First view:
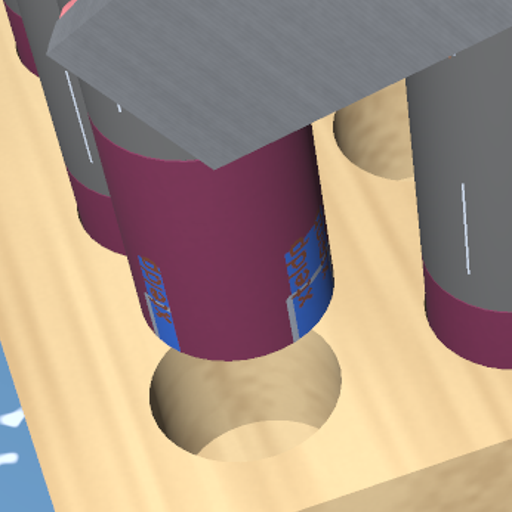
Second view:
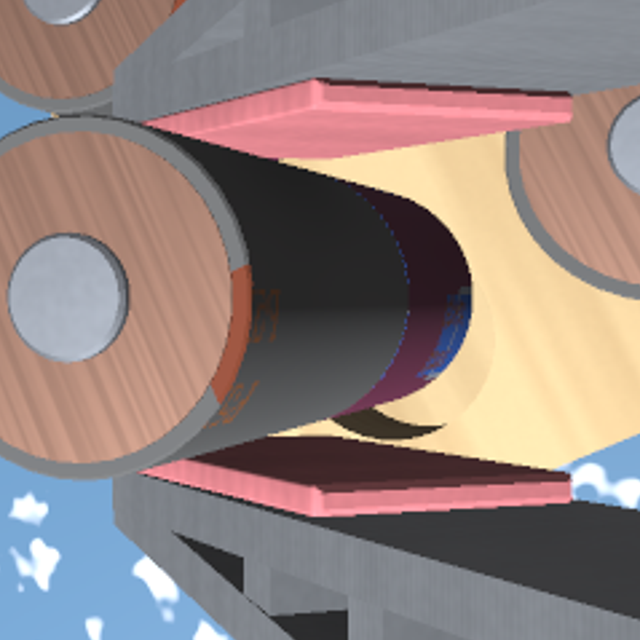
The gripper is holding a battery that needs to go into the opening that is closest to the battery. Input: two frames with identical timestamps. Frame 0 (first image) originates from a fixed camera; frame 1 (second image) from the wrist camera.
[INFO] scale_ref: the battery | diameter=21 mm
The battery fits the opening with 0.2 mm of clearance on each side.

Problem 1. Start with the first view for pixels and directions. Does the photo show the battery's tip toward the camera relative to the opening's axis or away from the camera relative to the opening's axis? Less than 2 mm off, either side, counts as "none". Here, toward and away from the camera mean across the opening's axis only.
away
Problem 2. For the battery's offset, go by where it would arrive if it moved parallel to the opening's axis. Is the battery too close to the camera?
No.
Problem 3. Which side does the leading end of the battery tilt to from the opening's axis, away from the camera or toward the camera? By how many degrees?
0.0°
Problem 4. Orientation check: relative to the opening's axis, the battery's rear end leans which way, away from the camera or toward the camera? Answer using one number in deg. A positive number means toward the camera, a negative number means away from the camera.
0.0
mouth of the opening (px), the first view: (245, 385)
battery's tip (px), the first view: (238, 289)
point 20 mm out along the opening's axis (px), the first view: (219, 264)
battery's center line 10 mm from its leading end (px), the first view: (224, 225)
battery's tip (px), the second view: (363, 297)
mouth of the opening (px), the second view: (388, 337)
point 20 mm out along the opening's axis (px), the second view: (340, 342)
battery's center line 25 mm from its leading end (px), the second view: (292, 297)
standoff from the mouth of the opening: 11.4 mm
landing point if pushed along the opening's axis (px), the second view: (389, 297)
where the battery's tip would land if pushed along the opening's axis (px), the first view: (252, 356)
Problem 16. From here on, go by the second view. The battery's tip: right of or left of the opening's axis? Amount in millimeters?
right, 0.1 mm
